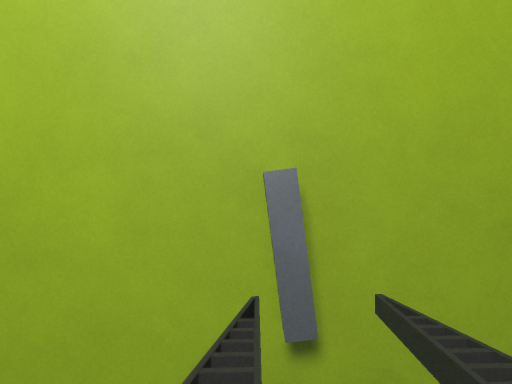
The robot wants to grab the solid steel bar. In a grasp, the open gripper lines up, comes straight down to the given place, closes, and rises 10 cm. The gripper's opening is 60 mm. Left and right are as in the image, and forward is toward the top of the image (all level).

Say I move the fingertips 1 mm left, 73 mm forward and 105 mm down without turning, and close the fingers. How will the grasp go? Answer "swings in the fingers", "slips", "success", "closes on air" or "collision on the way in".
swings in the fingers

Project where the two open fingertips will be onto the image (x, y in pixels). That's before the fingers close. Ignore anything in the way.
(256, 174) and (323, 173)

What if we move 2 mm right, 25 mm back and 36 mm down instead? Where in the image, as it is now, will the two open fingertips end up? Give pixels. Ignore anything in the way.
(261, 321) and (353, 319)

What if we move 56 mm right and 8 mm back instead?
(367, 321) and (483, 319)
